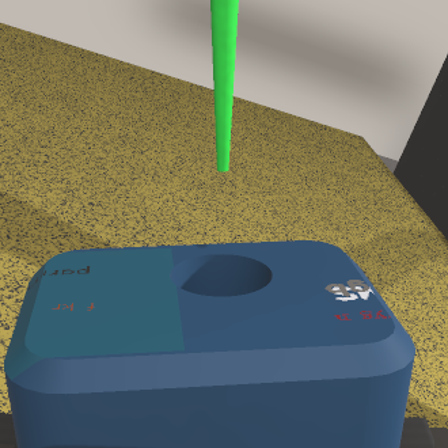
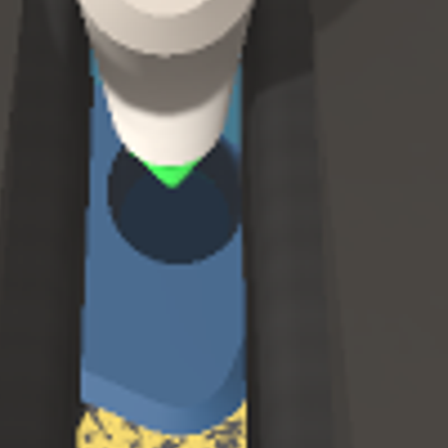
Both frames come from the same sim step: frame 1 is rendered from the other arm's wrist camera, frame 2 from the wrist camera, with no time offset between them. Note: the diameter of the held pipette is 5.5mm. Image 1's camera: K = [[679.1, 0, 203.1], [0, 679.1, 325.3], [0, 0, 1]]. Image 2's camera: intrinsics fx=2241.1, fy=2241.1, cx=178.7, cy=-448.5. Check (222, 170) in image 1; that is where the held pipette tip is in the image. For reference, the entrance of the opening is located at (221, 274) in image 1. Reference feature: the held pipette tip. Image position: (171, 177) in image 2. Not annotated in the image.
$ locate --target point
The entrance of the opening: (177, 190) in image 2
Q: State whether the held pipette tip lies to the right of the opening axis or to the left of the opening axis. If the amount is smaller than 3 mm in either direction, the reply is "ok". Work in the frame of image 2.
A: ok

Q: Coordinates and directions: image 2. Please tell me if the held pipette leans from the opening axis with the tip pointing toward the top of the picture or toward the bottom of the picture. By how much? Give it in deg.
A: 0.0°

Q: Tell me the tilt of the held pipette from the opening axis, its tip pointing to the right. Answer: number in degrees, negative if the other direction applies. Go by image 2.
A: +0.3

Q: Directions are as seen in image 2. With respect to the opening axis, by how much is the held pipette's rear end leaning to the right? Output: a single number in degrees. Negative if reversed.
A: -0.3
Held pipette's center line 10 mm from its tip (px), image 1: (223, 57)
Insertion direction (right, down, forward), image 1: [0.01, 0.88, 0.48]
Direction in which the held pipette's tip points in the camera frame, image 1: [0.00, 0.87, 0.48]
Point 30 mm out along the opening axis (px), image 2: (180, 160)
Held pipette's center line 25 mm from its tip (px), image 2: (170, 149)
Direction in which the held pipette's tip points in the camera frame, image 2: [0.00, 0.33, 0.94]
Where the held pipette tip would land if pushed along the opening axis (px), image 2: (171, 187)
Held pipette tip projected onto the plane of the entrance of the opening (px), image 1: (221, 276)
